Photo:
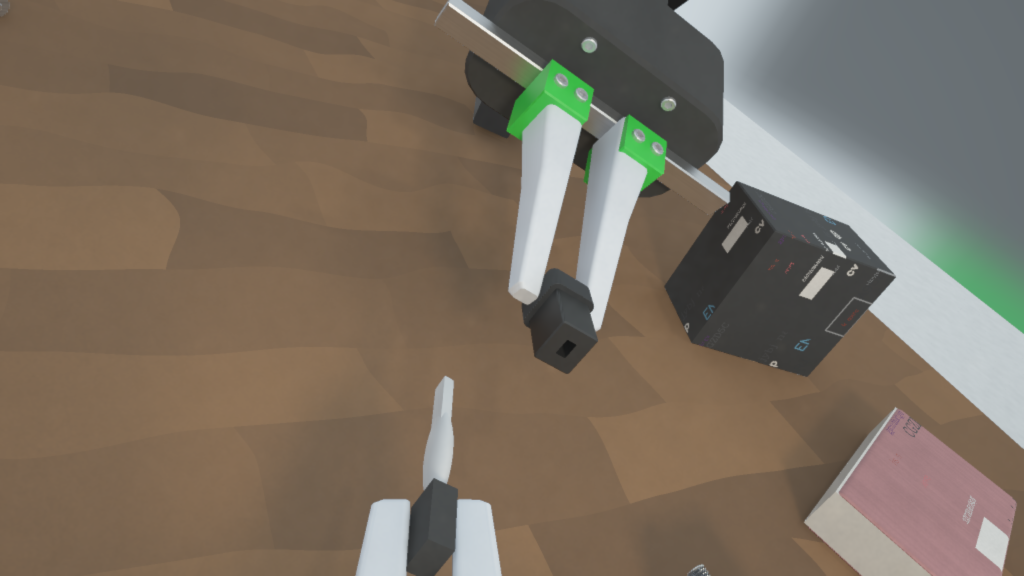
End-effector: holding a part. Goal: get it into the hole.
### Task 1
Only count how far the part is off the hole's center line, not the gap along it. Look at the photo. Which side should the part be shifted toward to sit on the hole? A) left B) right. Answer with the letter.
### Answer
B

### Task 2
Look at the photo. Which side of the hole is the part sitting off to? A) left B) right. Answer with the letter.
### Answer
A

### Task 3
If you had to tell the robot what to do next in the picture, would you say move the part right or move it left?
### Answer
I'd say move it right.

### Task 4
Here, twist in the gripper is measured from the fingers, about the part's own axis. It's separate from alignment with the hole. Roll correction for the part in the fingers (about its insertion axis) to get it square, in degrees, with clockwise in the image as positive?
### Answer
-29°

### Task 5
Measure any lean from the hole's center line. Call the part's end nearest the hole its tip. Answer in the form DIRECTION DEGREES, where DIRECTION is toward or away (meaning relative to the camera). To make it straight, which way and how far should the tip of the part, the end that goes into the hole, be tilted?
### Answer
toward 4

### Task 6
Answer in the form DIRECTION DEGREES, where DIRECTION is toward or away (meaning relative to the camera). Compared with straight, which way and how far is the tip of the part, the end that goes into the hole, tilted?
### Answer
away 4

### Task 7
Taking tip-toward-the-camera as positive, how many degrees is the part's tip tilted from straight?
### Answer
-4 degrees

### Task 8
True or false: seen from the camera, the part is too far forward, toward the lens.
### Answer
True

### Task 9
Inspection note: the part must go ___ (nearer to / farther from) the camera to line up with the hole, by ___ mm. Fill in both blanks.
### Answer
Farther from, 2.6 mm

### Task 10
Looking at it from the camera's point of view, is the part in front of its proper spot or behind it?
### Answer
front
